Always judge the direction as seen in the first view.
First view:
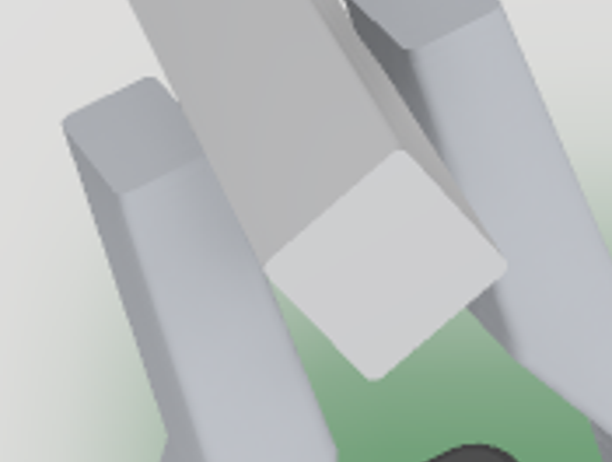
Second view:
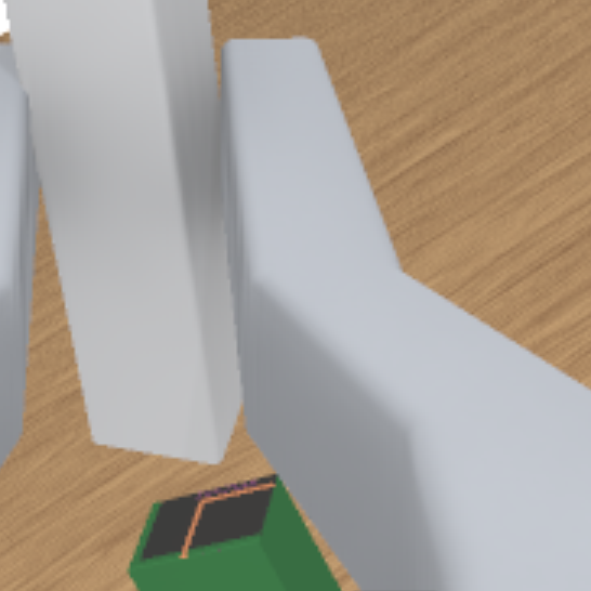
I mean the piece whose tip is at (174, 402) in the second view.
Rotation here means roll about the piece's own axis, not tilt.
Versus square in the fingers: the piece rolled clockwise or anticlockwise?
anticlockwise
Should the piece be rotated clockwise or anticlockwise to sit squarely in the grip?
clockwise
